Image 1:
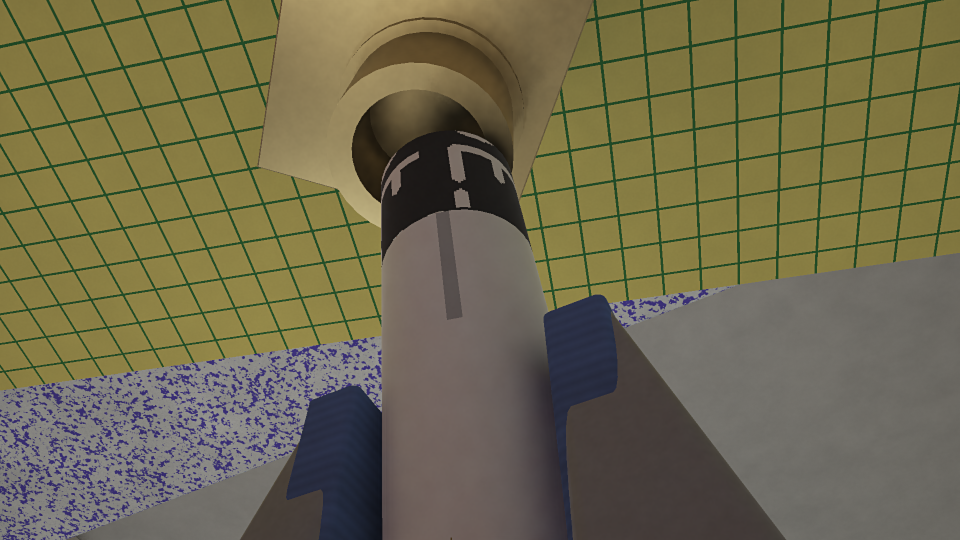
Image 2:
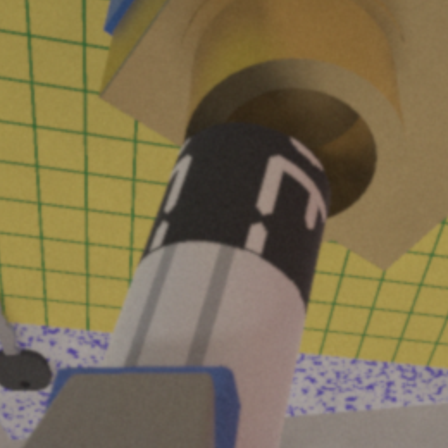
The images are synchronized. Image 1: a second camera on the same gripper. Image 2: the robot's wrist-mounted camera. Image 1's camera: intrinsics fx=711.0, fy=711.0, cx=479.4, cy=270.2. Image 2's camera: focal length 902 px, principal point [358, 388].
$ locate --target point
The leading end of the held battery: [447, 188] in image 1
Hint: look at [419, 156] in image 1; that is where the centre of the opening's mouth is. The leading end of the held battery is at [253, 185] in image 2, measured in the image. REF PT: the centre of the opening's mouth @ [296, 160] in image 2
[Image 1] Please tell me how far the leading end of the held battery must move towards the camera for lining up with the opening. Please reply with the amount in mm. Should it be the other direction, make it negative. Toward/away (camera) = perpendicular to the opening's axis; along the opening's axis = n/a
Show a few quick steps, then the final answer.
Image 1: tip at [447, 188], opening at [419, 156]
Image 2: tip at [253, 185], opening at [296, 160]
Let g be the gap along the axis, d the offset away from image 1's camera, and s the offset to the right in image 1
s ≈ 5.3 mm
In image 1 it looks 3.6 mm out along the axis: 0.4 g + 0.91 d - 0.05 s = 3.6
In image 2 it looks 3.2 mm out along the axis: 0.59 g - 0.46 d + 0.66 s = 3.2
Solving: g = 2.1 mm, d = 3.3 mm
Final answer: 3.3
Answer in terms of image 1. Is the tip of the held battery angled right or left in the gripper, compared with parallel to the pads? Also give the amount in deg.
4° left
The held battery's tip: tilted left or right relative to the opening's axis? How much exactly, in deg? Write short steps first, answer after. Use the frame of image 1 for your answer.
Tip at [447, 188]
50 mm back along its center line: [481, 446]
If it were straight, that would be at [411, 403]
The difference has a component of 80.9 px right
At about 9.65 px/mm, that's 80.9 / 9.65 = 8.4 mm
Its back end leans asin(8.4 / 50) = 10° that way, so its tip points left
Final answer: 10° left
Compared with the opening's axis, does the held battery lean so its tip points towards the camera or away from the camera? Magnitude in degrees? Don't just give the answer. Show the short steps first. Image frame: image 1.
If it were straight, the held battery would be seen about 26° from end-on
It's seen about 33° from end-on
Its back end leans 33 - 26 = 7° away from the camera, so its tip points towards the camera
Final answer: 7° towards
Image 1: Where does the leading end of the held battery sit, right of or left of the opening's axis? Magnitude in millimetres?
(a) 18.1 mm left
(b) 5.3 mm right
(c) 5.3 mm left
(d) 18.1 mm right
b
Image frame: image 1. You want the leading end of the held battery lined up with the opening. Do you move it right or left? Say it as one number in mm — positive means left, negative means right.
5.3
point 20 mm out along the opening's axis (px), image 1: [404, 214]
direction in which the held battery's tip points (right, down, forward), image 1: [-0.11, -0.64, 0.76]
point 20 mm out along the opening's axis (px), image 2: [298, 262]
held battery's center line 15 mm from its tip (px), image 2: [230, 266]
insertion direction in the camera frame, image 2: [-0.05, -0.77, 0.64]
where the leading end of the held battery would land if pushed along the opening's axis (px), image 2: [253, 175]
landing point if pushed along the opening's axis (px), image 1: [448, 182]
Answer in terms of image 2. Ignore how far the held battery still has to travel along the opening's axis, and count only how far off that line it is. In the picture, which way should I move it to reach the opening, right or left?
right
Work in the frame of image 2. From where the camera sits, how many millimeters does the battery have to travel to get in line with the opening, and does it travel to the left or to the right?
5.7 mm, to the right
